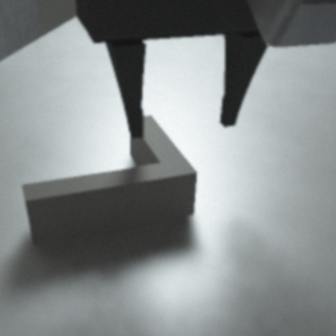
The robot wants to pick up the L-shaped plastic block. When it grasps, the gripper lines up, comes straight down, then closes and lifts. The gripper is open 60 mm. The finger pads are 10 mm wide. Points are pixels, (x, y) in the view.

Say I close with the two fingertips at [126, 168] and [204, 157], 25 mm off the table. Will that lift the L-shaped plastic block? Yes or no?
Yes
